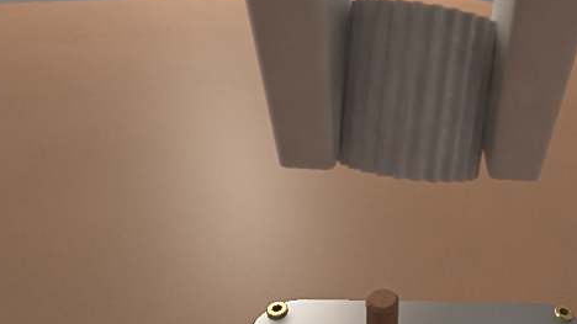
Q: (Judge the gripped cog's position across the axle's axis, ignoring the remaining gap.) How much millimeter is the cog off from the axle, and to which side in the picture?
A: 3.8 mm to the right
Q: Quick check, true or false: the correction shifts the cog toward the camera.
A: True
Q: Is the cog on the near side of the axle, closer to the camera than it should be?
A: No
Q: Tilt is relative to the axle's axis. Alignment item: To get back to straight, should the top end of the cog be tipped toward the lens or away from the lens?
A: The top end should be tipped 17° toward the lens.
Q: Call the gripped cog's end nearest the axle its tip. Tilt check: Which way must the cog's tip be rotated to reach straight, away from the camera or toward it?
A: The tip must be rotated 17° away from the camera.
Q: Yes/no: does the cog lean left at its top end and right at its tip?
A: no
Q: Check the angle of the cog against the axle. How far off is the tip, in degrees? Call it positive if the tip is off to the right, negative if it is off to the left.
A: -5°
